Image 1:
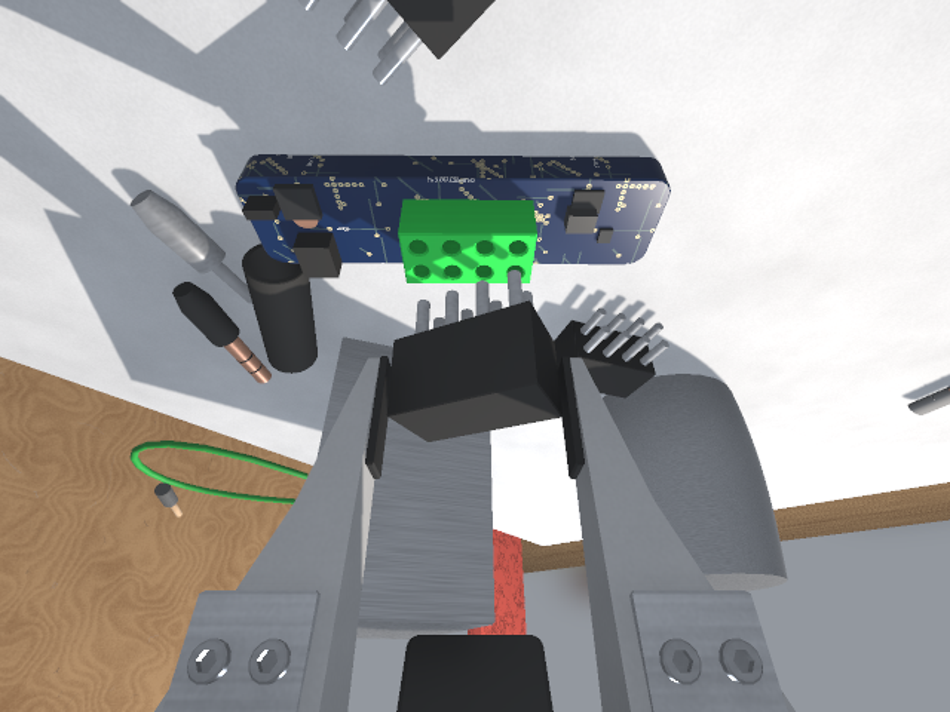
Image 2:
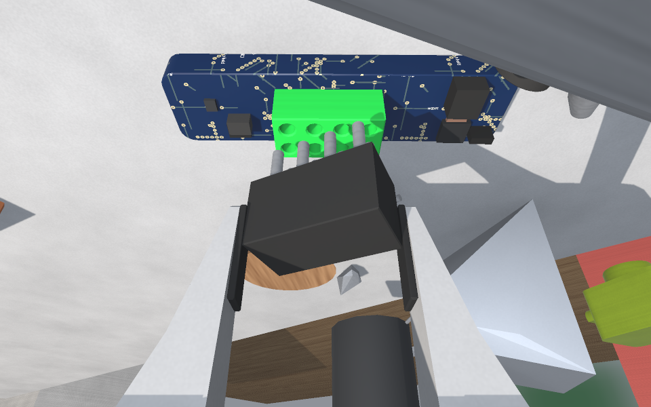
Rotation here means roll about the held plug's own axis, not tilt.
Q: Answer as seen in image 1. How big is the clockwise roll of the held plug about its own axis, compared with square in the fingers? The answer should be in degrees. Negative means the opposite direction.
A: -25

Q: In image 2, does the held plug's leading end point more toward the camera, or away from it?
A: Away

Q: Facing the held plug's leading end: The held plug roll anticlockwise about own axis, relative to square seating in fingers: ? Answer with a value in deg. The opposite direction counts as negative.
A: -25

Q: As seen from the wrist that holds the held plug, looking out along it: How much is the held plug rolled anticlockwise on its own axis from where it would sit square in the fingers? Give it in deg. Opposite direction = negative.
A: +25
